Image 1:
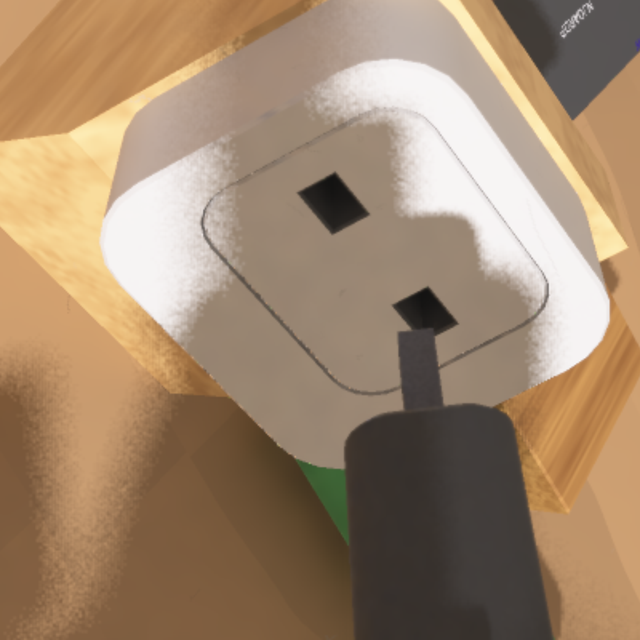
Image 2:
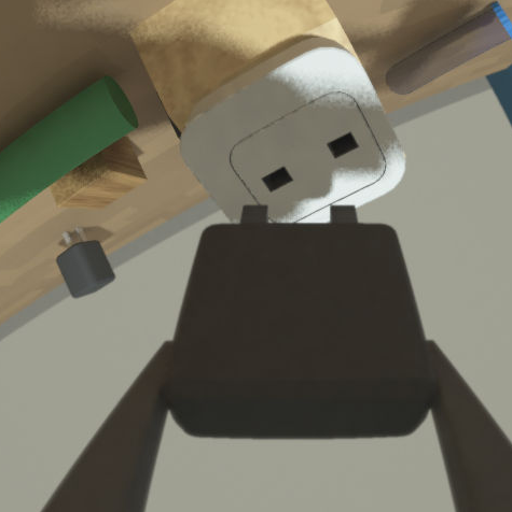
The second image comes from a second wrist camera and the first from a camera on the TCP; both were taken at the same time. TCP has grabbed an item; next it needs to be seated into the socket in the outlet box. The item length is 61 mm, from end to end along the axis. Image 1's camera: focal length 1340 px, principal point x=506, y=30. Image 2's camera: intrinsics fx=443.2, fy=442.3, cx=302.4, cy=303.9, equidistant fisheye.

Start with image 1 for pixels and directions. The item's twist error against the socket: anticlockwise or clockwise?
The twist error is clockwise.
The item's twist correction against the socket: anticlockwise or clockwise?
The twist correction is anticlockwise.
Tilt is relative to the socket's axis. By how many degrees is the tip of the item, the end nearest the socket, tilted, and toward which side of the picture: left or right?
2° to the left
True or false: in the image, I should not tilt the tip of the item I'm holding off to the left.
True
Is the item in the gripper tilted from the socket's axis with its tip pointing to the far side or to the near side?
Near side
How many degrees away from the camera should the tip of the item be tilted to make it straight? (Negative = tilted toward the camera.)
4°
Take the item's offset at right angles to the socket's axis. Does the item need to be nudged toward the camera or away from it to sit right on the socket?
Toward it
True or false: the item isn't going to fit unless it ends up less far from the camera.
True
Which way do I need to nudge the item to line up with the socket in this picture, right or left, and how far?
Left, 3.5 mm
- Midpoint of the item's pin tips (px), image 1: x=419, y=412
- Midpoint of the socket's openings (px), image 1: x=381, y=260
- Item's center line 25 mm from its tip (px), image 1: x=442, y=608
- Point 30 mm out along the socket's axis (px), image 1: x=389, y=438
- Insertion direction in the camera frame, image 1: [-0.11, -0.50, 0.86]
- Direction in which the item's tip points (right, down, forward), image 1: [-0.14, -0.56, 0.82]
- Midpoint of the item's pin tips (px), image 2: x=299, y=210
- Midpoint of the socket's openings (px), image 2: x=309, y=162
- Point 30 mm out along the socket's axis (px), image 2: x=321, y=213
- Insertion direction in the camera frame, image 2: [-0.08, -0.68, 0.73]
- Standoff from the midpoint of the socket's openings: 21.9 mm
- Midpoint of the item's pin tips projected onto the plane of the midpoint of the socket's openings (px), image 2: x=293, y=173
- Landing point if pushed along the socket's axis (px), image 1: x=410, y=287
